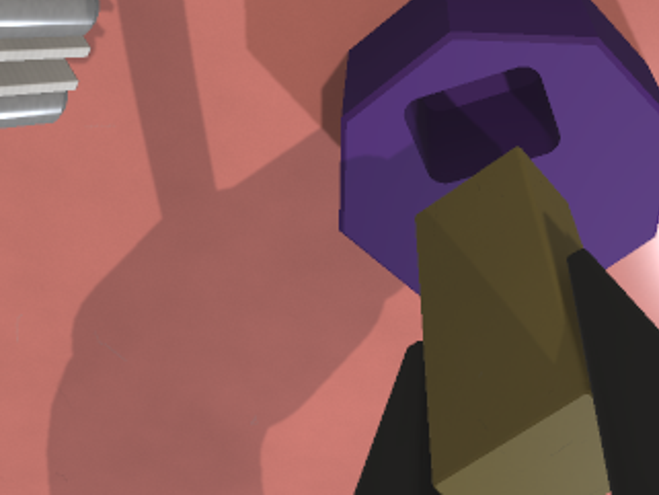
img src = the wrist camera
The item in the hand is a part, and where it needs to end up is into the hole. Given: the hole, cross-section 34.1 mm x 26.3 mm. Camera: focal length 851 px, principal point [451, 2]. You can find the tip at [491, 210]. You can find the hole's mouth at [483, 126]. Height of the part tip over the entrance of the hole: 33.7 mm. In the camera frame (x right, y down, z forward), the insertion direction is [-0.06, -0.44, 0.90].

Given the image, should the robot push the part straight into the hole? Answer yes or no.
No. Swing the part's rear end 3° to the far side, pivoting on its tip. Twist it 18° clockwise, as seen from its rear end. Move the part 2.8 mm to the far side. Then guide it straight in.
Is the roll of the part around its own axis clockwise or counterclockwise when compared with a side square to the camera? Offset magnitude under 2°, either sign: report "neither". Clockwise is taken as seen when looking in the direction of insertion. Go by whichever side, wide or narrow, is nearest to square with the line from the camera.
Counterclockwise
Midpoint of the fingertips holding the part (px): [519, 324]
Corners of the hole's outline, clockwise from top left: [398, 104], [535, 61], [564, 148], [433, 188]
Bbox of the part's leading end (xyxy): [415, 146, 567, 269]
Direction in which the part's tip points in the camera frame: [-0.08, -0.38, 0.92]
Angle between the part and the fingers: 5°
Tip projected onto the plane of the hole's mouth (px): [478, 117]
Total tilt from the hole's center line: 4°
